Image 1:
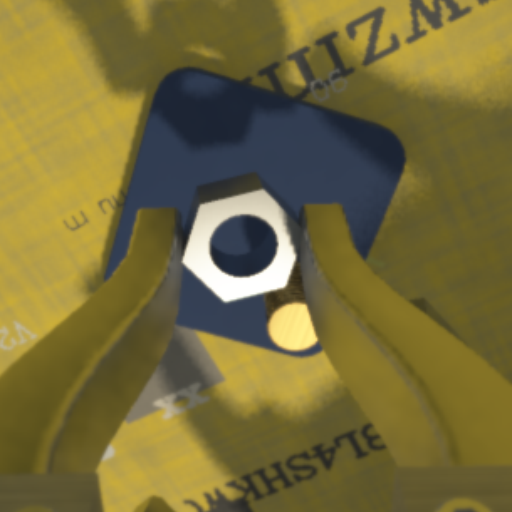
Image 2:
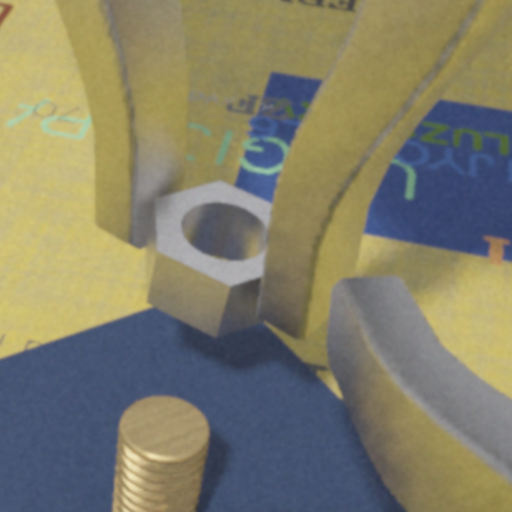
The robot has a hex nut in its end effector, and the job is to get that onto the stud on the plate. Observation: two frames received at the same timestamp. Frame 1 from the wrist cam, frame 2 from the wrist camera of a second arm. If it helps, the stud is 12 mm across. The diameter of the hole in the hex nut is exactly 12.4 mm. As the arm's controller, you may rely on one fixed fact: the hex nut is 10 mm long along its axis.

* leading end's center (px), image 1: (237,225)
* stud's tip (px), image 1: (295,327)
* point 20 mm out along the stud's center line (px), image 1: (304,382)
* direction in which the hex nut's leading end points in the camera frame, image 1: [-0.09, -0.39, 0.92]
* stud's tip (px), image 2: (165,425)
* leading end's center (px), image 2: (211,284)
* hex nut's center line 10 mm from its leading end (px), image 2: (224,232)
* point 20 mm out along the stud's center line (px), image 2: (179,309)
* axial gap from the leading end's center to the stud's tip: 3.1 mm
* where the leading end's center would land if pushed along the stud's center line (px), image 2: (208,300)
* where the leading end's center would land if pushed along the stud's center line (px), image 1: (237,218)
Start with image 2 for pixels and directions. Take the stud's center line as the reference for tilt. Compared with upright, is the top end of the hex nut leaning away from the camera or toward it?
toward
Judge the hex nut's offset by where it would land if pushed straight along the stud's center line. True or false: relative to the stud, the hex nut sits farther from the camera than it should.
True
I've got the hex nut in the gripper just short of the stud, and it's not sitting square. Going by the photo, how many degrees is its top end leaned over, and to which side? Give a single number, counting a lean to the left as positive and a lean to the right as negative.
-5°
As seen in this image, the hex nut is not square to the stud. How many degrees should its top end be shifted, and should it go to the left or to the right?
5 degrees, to the left
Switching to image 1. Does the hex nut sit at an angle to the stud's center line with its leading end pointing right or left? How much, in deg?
6° left
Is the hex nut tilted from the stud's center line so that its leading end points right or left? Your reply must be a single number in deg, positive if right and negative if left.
-6
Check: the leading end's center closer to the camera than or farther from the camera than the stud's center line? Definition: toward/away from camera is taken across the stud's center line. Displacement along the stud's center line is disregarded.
closer
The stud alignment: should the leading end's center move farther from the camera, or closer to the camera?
farther
